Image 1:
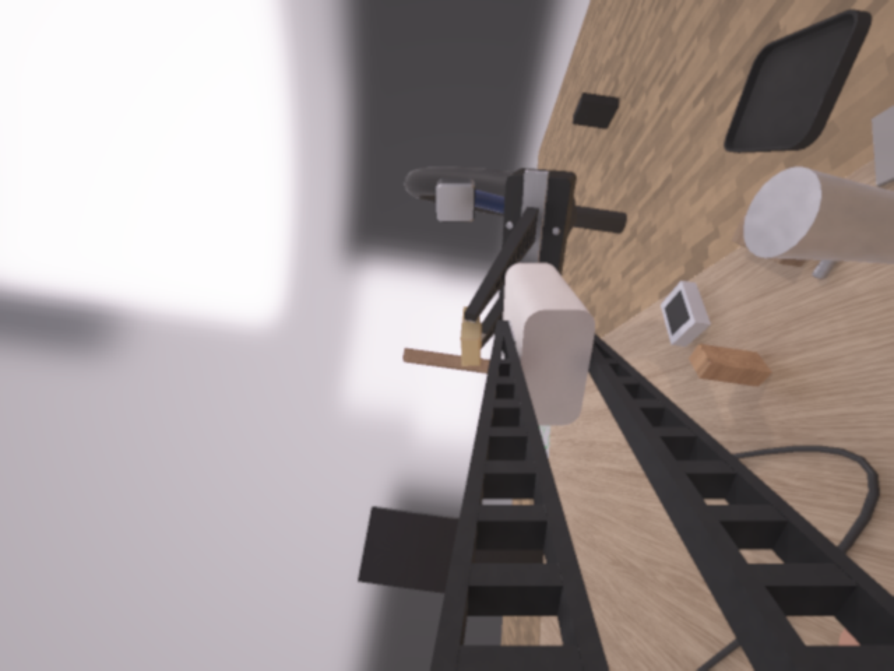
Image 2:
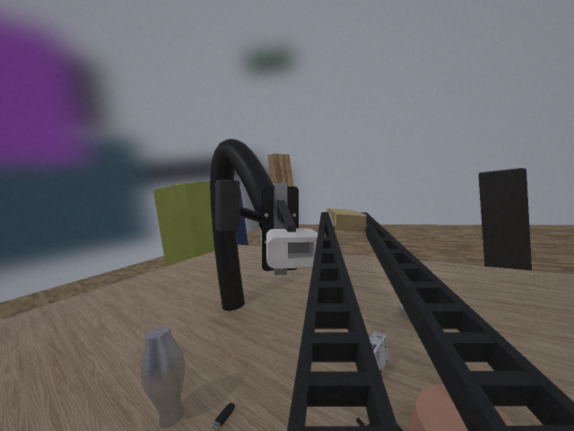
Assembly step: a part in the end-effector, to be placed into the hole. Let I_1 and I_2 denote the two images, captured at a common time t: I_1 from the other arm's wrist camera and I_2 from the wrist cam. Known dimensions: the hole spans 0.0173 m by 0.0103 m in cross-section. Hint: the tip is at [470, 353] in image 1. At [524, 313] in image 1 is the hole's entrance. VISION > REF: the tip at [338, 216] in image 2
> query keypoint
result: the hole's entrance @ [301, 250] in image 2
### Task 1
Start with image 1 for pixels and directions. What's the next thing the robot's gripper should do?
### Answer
Tilt the part's tail end 5° left and 6° to the far side, pivoting on its tip. Twist it 4° counterclockwise, as seen from its tail end. Move the part 26.9 mm right and 18.0 mm to the near side. Then slide it straight in.
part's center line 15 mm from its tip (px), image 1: [471, 335]
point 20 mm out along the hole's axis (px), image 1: [518, 296]
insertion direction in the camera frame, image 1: [0.00, 0.42, -0.91]
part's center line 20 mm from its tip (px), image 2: [345, 219]
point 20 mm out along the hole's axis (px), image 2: [306, 257]
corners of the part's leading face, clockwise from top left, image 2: [327, 209], [351, 210], [349, 222], [326, 221]
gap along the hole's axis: 7.0 mm
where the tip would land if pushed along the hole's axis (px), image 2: [335, 215]
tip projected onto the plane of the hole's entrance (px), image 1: [470, 361]
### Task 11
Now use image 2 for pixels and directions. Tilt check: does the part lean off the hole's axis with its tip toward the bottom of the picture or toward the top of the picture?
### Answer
up
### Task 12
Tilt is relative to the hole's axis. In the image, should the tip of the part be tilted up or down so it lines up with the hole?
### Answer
down
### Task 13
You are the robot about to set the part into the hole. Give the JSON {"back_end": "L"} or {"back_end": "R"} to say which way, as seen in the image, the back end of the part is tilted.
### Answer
{"back_end": "L"}
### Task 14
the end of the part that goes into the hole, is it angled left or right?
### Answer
right
